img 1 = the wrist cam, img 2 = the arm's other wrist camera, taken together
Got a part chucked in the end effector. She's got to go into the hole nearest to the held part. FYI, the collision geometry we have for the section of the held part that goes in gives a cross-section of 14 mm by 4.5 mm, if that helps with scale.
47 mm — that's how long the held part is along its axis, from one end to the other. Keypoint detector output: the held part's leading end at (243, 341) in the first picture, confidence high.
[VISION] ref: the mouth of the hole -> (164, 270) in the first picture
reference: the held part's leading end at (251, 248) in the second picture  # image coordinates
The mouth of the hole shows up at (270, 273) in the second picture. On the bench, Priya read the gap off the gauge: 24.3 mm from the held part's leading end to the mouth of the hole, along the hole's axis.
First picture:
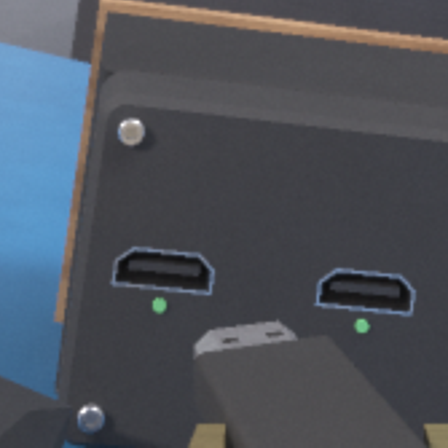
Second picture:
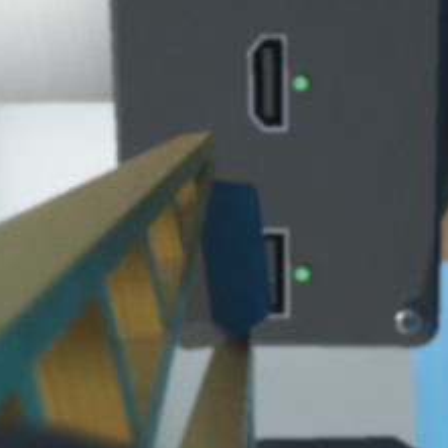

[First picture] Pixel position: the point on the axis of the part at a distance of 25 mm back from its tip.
(305, 429)
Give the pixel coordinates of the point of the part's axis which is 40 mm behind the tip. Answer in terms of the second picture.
(196, 264)
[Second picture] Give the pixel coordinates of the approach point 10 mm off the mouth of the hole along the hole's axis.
(265, 289)
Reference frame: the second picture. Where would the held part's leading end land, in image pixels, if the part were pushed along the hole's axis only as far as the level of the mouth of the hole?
(265, 216)
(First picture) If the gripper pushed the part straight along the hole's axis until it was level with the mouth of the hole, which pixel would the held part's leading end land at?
(228, 272)
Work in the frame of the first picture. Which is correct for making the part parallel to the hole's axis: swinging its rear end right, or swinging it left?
Left
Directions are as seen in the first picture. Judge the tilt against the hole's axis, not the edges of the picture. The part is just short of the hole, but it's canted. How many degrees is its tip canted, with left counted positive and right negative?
+11°
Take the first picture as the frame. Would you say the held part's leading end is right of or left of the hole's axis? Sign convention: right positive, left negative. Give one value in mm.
+9.8
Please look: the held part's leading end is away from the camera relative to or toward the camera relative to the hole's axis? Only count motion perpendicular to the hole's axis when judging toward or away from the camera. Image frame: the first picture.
Away
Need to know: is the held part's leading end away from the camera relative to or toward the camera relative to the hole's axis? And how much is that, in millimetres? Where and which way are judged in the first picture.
Away, 2.2 mm
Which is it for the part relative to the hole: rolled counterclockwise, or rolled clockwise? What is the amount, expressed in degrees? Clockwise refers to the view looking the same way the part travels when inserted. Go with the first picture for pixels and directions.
Counterclockwise, 8 degrees
